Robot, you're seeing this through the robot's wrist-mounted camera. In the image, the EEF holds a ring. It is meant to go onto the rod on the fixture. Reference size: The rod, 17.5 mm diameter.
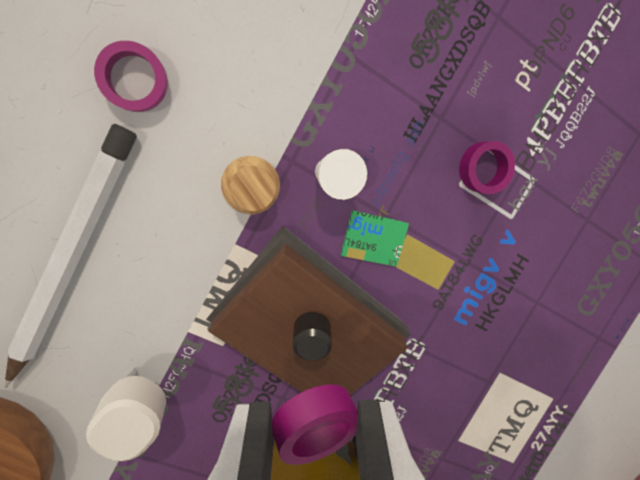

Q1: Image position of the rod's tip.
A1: x=312, y=348
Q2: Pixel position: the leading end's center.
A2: x=310, y=411
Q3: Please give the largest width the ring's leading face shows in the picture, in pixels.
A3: 85
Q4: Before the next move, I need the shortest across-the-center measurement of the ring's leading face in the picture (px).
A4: 40
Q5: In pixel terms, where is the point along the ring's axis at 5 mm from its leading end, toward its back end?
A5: x=316, y=425
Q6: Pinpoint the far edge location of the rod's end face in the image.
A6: x=312, y=360
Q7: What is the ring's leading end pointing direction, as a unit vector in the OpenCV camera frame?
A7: [-0.37, -0.58, 0.72]
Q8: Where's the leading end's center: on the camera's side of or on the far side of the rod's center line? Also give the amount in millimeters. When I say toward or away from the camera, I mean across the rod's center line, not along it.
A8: 13.4 mm to the camera's side
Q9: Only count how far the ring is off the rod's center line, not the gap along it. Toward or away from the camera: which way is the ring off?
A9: Toward the camera
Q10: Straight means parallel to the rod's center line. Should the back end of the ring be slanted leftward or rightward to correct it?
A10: It should be slanted leftward.
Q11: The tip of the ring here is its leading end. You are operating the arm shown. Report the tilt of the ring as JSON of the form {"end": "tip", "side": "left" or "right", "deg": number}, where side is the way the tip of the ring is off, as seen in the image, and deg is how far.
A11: {"end": "tip", "side": "left", "deg": 21}
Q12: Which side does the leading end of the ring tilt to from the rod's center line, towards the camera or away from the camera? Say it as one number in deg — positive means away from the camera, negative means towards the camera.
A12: -14
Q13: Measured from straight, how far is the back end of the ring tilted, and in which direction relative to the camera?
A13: 14°, away from the camera
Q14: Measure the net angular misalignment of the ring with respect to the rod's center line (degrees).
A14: 25
